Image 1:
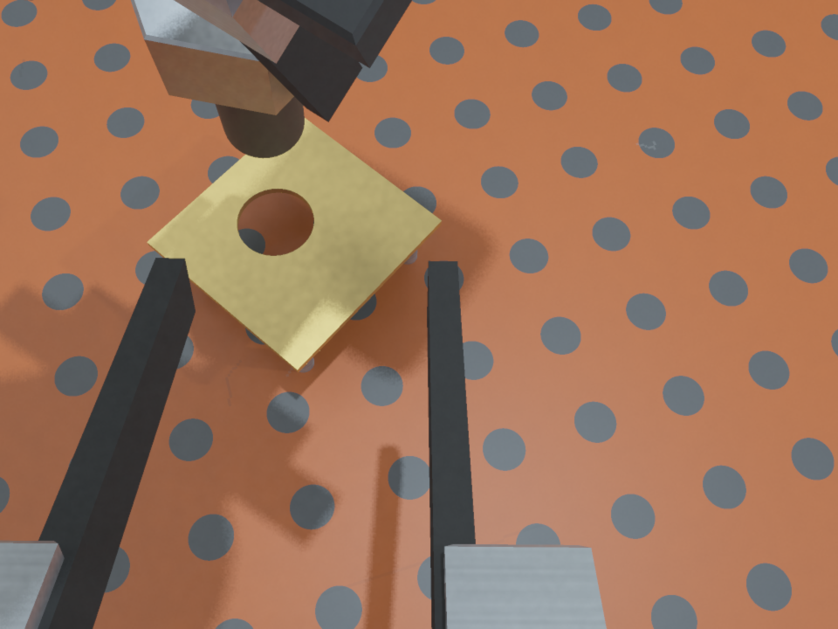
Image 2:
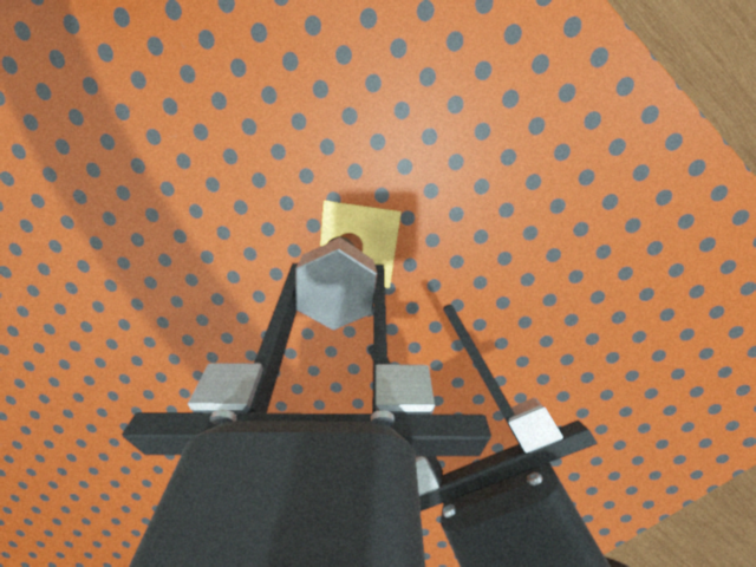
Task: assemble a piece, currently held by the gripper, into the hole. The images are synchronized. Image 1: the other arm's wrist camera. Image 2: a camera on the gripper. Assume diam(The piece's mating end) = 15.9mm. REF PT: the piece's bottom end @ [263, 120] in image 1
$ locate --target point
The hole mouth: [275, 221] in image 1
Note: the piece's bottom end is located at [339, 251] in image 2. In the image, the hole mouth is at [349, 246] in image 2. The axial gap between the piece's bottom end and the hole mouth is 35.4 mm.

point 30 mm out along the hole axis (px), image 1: [256, 147]
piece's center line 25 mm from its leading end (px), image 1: [248, 53]
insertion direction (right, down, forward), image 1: [-0.03, 0.39, 0.92]
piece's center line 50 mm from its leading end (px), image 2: [335, 292]
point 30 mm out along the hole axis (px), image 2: [341, 255]
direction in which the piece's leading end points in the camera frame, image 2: [-0.09, -0.40, 0.91]
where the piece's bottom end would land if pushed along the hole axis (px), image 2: [349, 241]
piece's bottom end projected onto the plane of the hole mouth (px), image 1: [284, 211]

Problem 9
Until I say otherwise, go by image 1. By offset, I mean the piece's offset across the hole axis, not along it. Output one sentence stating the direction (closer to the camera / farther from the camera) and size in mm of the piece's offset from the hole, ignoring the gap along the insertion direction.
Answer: The piece is 2.0 mm farther from the camera.

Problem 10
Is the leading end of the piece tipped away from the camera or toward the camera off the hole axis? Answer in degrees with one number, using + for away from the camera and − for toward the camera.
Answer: 11

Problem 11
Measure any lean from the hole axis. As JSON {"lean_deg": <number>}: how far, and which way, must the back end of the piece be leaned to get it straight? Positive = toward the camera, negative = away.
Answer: {"lean_deg": -11}

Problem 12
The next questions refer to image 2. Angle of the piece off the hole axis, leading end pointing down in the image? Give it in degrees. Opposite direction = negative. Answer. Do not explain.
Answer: -7

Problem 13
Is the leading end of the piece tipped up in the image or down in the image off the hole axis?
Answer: up

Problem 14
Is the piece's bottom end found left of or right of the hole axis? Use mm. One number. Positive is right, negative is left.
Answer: 0.3
